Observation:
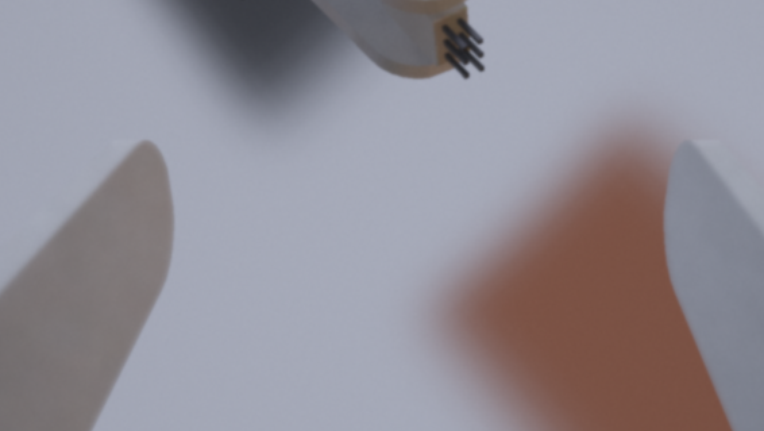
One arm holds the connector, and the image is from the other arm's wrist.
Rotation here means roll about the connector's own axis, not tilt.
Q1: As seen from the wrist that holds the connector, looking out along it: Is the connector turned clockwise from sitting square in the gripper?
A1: yes
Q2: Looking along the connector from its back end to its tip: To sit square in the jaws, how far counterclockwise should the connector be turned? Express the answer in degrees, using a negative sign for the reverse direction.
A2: 9
